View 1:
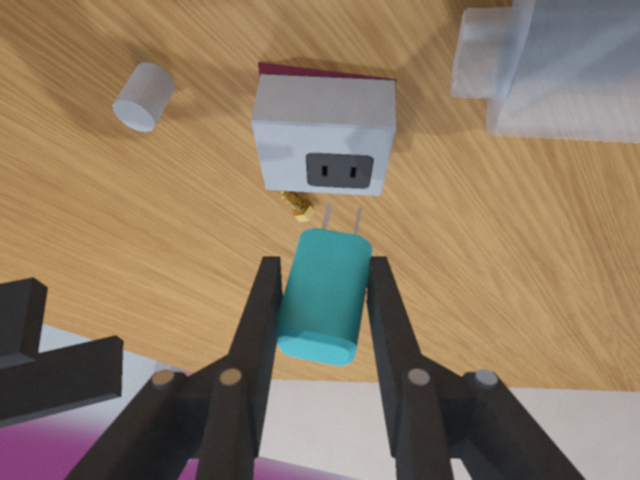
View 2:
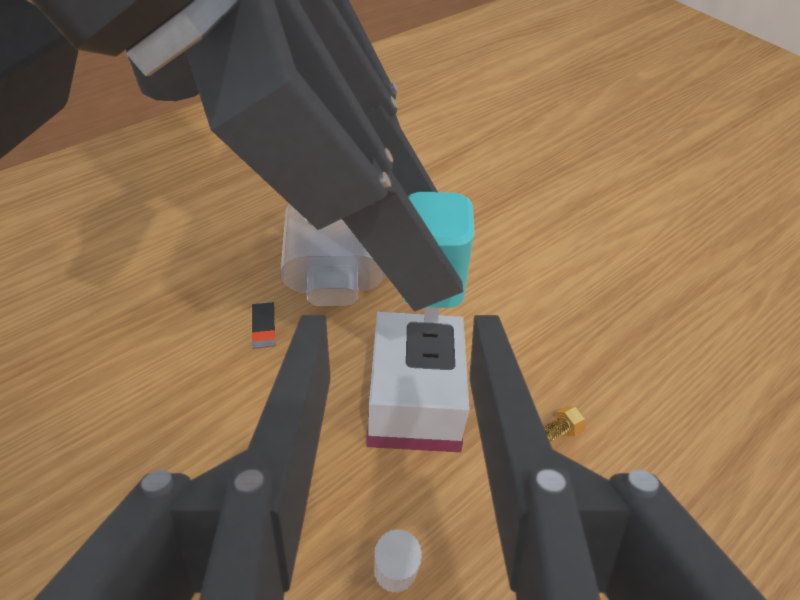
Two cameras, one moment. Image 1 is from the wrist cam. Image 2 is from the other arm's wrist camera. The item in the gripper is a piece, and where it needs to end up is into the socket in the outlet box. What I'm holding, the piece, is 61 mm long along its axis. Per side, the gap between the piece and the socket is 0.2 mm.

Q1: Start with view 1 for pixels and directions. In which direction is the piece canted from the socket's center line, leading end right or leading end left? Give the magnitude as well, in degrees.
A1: 7° right
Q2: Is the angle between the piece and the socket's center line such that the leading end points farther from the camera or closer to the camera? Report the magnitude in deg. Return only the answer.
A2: 3° farther
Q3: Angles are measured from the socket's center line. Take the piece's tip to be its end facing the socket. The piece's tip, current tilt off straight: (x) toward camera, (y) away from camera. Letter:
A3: y
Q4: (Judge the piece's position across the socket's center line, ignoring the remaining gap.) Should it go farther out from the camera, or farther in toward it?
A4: Farther out from the camera, 1.6 mm.
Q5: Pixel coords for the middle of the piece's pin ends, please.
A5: (344, 209)
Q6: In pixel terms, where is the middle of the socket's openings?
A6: (339, 171)
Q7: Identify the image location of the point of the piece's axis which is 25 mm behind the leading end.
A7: (333, 261)
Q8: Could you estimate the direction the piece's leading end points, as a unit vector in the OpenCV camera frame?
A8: [0.20, -0.83, 0.52]
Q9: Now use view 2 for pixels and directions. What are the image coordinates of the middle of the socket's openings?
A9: (430, 344)
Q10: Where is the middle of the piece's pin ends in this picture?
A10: (431, 310)
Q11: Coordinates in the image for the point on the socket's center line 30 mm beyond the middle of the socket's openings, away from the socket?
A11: (436, 301)
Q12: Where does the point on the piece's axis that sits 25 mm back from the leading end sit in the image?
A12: (433, 275)
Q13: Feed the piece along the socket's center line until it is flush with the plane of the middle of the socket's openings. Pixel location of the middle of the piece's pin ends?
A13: (427, 339)
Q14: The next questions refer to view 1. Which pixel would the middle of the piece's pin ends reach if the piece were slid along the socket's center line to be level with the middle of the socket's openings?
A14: (346, 169)
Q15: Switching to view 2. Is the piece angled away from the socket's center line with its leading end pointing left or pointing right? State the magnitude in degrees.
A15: 2° right
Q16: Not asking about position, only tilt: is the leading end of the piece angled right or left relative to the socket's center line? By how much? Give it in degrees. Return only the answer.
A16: 2° right
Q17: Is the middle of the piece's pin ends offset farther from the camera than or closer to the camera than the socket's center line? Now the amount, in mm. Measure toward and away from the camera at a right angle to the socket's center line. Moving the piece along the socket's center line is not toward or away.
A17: 3.0 mm farther
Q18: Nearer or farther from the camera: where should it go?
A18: nearer
